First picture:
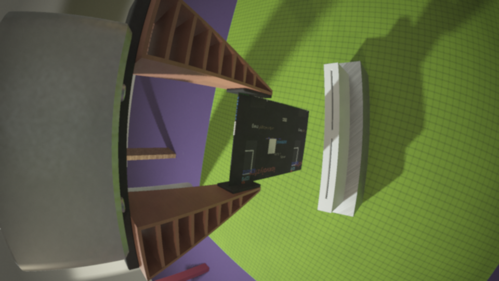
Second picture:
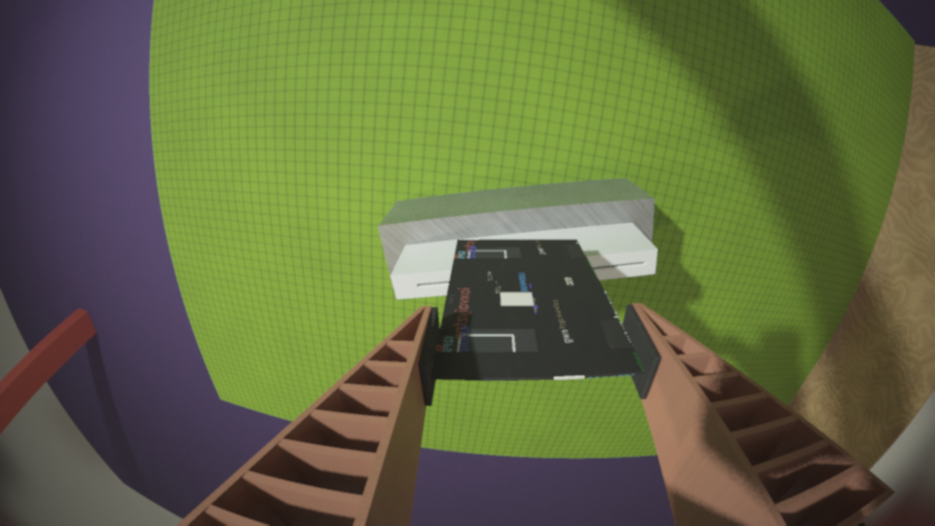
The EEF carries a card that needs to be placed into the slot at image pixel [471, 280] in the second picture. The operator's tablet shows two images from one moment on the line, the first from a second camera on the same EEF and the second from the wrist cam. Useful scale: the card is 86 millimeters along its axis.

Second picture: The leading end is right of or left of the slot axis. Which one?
right
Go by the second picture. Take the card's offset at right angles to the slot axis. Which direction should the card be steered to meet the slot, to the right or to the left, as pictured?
It should be steered to the left.
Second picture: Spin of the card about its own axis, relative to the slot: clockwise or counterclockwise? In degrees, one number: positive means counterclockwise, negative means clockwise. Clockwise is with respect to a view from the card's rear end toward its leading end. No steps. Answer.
-6
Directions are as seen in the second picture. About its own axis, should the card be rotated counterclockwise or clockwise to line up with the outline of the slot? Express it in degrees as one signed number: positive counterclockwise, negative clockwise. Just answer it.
6
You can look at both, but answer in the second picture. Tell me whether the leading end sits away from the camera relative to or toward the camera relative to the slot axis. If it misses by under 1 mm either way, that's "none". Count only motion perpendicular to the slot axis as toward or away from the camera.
toward
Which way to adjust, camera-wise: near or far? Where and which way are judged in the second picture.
Far.
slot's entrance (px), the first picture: (329, 169)
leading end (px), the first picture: (305, 140)
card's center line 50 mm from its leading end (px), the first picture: (272, 140)
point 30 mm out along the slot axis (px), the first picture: (315, 174)
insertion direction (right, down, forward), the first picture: [0.69, 0.00, 0.72]
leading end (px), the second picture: (517, 239)
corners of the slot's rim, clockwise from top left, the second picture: (420, 284), (524, 274), (524, 276), (420, 286)
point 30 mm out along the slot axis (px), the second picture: (468, 315)
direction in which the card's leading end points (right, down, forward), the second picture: [0.05, -0.45, 0.89]
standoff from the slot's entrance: 7.4 mm
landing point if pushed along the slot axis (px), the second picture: (516, 233)
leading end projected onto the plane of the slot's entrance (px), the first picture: (308, 140)
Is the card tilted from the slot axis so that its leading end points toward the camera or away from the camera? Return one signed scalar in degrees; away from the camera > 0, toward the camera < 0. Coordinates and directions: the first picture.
0
